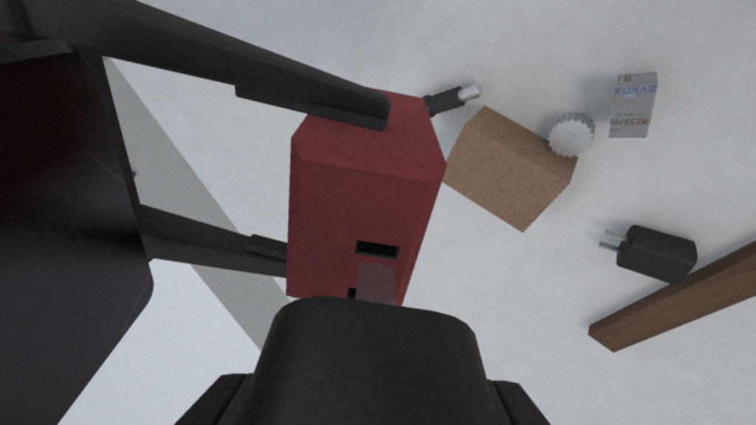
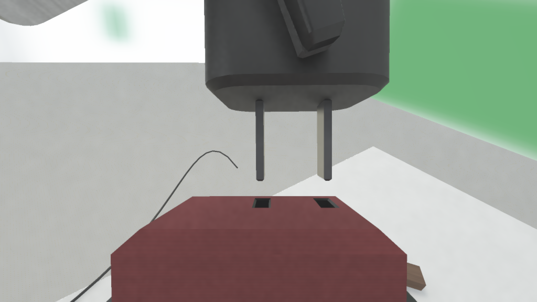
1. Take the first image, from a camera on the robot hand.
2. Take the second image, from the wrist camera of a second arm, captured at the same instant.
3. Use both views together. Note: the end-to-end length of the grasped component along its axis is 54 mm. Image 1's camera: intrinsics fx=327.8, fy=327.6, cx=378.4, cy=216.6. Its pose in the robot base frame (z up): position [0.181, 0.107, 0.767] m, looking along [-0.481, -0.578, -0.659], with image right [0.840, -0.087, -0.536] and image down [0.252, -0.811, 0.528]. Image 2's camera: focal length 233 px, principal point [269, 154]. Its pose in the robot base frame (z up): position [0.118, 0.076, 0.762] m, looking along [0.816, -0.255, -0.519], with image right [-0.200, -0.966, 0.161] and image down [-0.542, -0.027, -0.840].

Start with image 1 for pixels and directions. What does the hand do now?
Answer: It's lined up and straight, so guide it straight in.
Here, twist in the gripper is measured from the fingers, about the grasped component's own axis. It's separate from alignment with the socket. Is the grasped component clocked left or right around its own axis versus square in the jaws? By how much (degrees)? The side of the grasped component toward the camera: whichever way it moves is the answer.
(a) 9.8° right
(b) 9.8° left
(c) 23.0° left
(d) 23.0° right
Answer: a
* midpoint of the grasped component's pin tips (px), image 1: [371, 290]
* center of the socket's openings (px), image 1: [371, 274]
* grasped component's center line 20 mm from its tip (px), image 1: [364, 396]
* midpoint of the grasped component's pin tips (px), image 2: [292, 179]
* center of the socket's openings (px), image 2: [293, 202]
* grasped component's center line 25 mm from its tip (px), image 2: [291, 53]
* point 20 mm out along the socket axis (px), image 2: [293, 102]
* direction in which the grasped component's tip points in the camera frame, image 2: [0.01, 1.00, 0.03]
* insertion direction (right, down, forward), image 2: [0.00, 1.00, 0.03]
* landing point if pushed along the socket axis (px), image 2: [292, 202]
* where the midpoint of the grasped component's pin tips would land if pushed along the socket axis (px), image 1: [372, 273]
